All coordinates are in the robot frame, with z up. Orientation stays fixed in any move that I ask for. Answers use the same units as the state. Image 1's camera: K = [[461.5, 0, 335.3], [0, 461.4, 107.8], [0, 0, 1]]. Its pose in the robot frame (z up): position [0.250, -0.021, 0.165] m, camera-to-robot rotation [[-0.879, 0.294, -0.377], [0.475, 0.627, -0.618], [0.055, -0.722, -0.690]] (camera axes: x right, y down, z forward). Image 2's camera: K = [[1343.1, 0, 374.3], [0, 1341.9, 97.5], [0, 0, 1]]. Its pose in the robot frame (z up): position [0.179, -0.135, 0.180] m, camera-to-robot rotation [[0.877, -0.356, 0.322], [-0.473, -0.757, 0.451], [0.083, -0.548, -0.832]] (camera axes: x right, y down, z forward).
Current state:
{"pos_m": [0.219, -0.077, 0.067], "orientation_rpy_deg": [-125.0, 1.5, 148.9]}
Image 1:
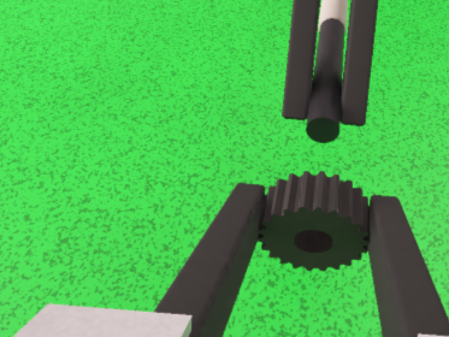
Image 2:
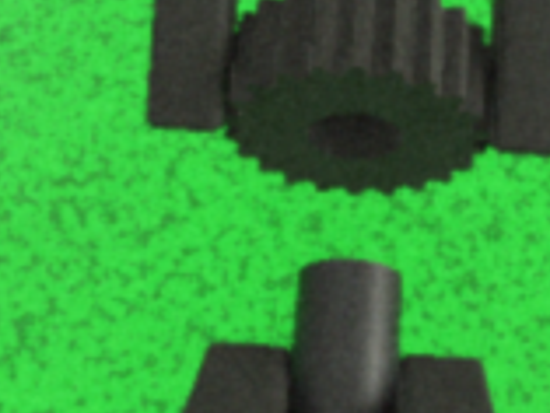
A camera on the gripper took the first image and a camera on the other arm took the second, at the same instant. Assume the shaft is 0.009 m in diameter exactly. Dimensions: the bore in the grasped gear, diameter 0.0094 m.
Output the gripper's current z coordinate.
0.067

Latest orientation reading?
[-125.0, 1.5, 148.9]

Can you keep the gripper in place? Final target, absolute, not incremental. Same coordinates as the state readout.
[0.219, -0.077, 0.067]

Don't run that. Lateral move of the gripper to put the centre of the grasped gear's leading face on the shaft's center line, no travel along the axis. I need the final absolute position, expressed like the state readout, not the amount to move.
[0.219, -0.078, 0.076]
